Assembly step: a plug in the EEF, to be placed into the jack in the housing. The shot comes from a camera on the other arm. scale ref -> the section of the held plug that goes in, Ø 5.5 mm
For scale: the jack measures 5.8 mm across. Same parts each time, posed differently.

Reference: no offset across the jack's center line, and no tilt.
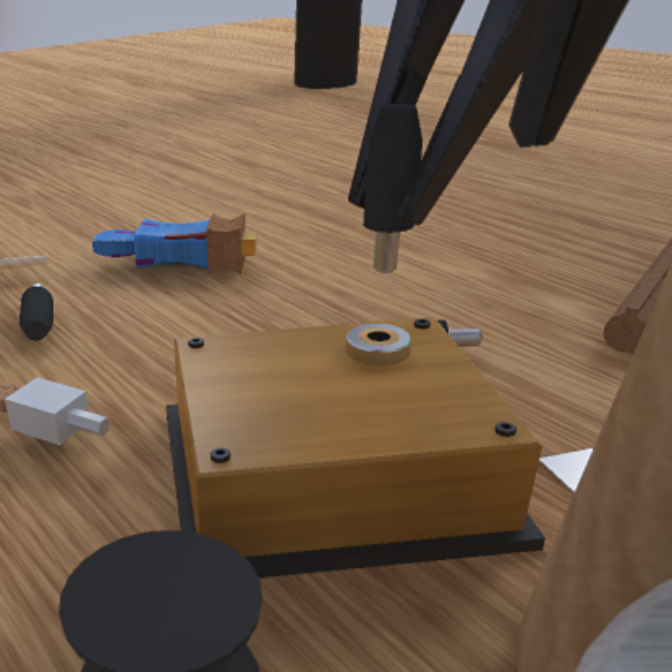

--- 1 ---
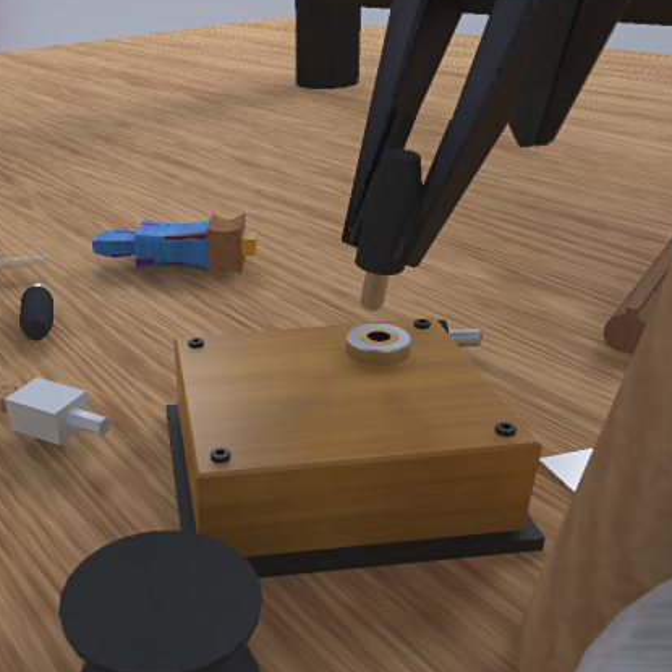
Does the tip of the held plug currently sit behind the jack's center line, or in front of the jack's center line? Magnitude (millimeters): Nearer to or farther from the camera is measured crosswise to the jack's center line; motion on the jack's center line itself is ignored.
In front, 2 mm
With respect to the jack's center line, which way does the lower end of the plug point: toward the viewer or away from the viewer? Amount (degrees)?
Away, 3 degrees

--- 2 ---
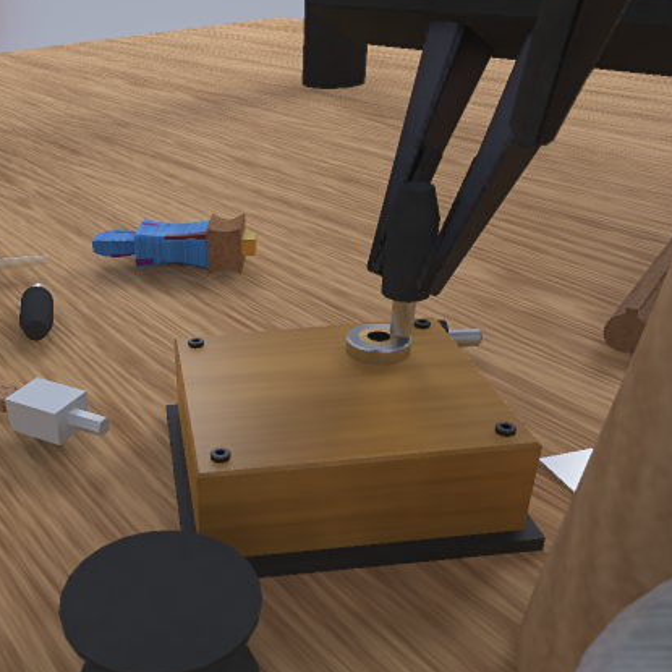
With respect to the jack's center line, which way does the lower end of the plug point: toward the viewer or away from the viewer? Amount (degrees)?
0 degrees

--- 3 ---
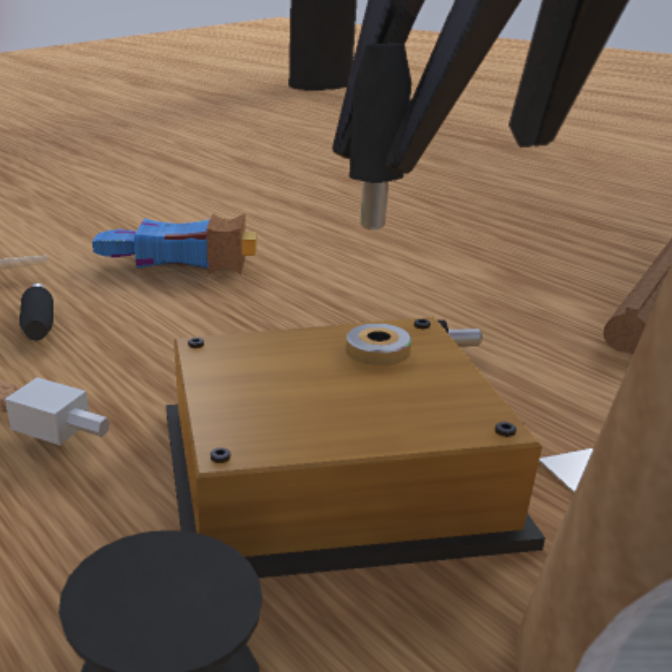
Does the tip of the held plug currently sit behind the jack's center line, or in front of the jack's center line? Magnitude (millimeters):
In front, 8 mm
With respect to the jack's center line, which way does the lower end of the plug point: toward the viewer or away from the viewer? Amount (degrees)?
Toward, 3 degrees
